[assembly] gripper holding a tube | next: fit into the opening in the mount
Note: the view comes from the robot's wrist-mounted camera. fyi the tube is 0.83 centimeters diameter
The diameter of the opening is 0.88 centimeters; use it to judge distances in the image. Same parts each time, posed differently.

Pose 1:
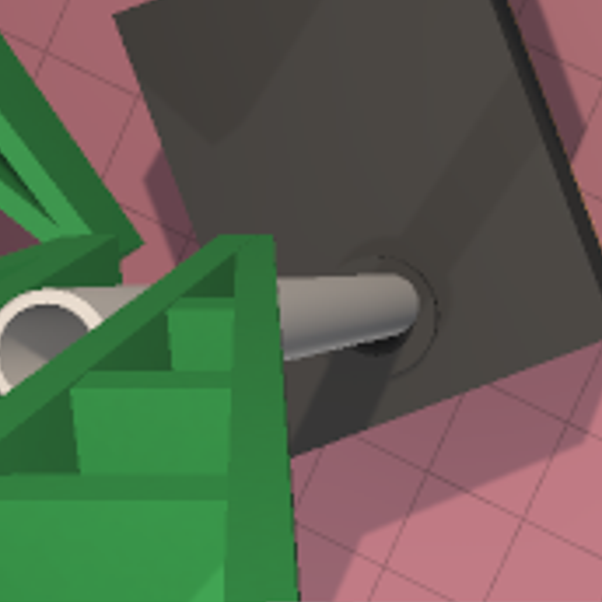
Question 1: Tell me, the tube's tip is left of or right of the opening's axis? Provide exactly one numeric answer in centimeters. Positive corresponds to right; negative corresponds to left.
0.17

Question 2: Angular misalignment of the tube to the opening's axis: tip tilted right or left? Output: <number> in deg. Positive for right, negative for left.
0.0

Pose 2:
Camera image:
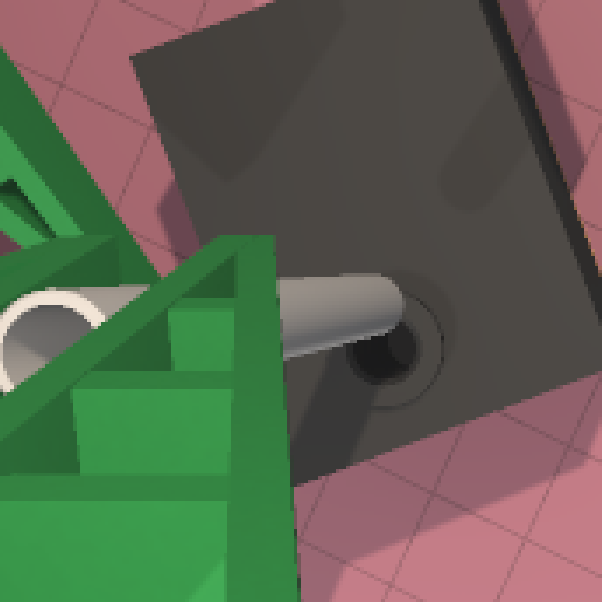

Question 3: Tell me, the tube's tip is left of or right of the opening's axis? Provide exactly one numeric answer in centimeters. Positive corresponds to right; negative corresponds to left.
0.02

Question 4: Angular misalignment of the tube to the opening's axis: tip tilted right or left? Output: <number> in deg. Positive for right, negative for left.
-1.2

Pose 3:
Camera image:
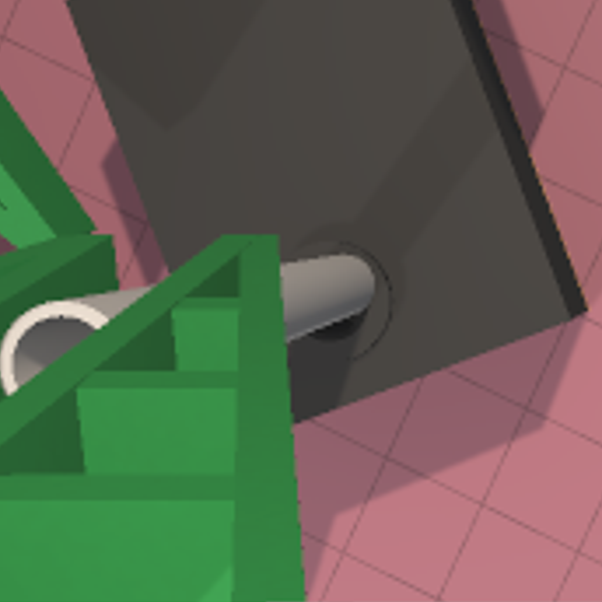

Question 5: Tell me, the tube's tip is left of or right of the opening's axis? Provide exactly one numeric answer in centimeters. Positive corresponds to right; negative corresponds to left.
0.20

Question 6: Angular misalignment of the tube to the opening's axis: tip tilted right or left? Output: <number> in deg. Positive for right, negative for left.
-2.8
